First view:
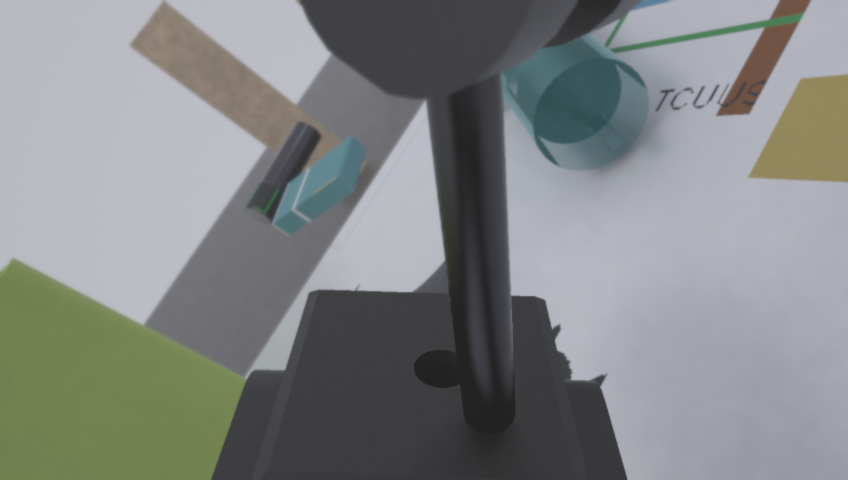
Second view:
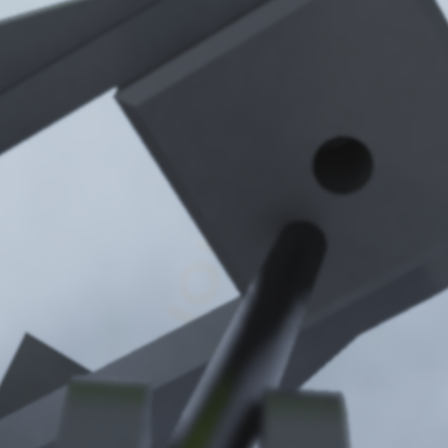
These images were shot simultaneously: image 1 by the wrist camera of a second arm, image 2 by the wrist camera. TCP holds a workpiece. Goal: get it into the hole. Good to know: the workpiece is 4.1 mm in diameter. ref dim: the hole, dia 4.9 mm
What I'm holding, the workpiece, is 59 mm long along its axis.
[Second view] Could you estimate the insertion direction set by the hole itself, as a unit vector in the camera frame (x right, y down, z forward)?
[0.05, -0.24, 0.97]
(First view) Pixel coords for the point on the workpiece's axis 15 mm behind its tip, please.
[478, 273]
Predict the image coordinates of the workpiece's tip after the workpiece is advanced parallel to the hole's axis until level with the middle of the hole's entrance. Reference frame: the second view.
[302, 240]
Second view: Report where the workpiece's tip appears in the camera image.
[302, 242]
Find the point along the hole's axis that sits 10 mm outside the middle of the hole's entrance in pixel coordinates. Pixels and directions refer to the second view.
[355, 204]
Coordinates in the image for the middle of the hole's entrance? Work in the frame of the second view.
[342, 165]
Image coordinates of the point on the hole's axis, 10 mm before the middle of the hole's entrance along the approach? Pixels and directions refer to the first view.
[446, 272]
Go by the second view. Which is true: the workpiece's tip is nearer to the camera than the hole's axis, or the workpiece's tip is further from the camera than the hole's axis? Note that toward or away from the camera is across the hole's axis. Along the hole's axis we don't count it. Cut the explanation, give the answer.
further
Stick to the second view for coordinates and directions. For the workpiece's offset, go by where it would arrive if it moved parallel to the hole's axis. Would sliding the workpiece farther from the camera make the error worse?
Yes
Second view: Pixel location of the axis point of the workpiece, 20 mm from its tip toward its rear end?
[261, 334]
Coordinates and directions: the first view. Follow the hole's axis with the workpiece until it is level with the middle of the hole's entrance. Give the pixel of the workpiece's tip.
[489, 420]
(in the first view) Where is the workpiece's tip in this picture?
[489, 416]
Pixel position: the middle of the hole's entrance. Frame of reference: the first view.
[441, 368]
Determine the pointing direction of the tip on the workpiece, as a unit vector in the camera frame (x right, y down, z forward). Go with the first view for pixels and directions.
[0.11, 0.78, 0.62]
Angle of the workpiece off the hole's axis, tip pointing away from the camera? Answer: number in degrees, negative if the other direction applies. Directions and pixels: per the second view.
5
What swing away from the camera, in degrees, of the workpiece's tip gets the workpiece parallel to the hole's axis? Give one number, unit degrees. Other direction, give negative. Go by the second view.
-5
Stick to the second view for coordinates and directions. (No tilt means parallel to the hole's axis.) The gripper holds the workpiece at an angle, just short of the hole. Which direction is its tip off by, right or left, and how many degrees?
Right, 10 degrees
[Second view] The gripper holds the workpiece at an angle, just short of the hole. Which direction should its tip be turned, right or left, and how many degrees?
Left, 10 degrees
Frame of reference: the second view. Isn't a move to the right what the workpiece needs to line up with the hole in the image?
Yes
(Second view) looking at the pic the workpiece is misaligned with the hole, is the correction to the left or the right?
to the right
